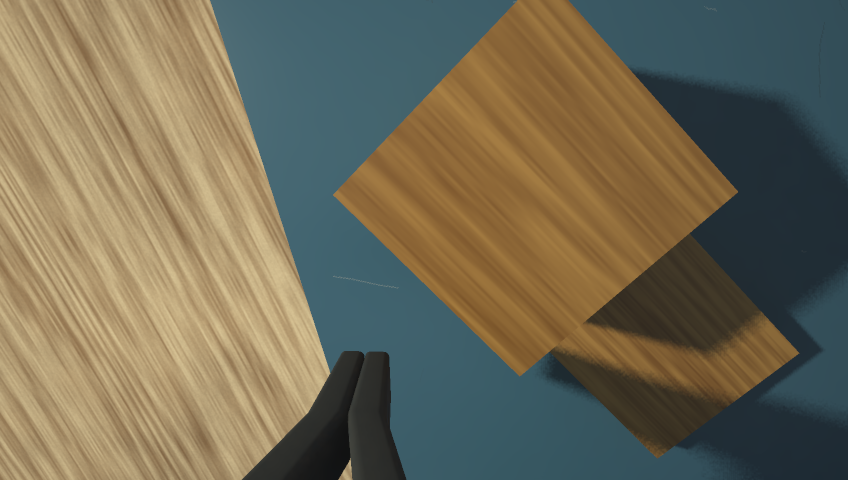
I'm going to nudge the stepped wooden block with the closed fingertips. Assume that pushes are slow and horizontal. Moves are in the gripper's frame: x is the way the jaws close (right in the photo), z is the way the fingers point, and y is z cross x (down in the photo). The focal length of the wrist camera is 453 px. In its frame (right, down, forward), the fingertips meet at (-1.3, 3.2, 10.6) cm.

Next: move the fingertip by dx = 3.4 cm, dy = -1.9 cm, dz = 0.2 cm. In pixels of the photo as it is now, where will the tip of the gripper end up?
(517, 301)

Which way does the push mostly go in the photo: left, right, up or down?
right

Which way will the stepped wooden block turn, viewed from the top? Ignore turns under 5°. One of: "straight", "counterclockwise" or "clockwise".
counterclockwise

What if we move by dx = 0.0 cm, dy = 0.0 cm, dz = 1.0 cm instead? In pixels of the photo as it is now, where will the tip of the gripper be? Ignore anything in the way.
(373, 354)

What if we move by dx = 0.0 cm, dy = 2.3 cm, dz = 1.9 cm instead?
(381, 404)
